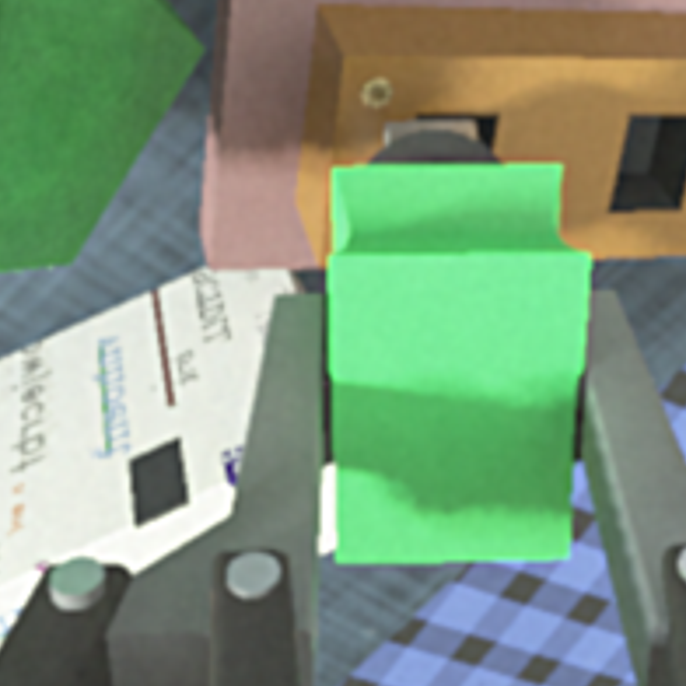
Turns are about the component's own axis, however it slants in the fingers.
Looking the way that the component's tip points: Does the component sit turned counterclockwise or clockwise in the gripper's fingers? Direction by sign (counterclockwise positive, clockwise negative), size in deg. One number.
0
